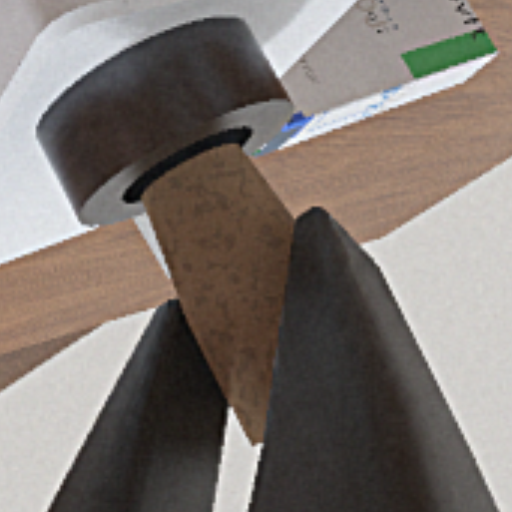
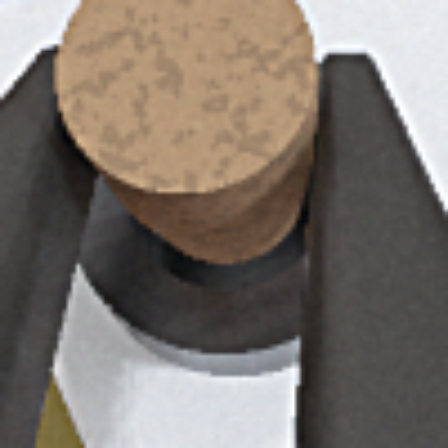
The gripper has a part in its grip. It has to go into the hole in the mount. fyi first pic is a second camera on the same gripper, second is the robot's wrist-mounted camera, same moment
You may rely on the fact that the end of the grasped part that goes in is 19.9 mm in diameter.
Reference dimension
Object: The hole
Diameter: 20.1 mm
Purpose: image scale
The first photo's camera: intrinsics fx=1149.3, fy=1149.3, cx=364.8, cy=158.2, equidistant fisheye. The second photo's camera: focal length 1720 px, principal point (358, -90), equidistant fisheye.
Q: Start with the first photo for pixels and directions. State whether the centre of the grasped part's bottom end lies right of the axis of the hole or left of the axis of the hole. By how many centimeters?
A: 0.0 cm

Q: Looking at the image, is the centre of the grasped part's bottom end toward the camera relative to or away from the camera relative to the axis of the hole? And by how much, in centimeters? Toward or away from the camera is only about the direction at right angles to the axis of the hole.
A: 0.0 cm
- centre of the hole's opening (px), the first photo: (187, 165)
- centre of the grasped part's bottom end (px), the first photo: (191, 173)
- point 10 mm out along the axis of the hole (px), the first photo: (222, 230)
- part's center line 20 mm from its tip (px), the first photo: (262, 303)
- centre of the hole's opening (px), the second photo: (226, 192)
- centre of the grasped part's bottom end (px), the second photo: (226, 189)
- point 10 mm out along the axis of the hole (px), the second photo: (217, 163)
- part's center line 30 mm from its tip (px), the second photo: (193, 91)
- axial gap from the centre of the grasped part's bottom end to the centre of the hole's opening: 0.1 cm
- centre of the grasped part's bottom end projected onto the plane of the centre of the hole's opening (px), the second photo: (227, 192)
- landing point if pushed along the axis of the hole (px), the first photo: (187, 166)
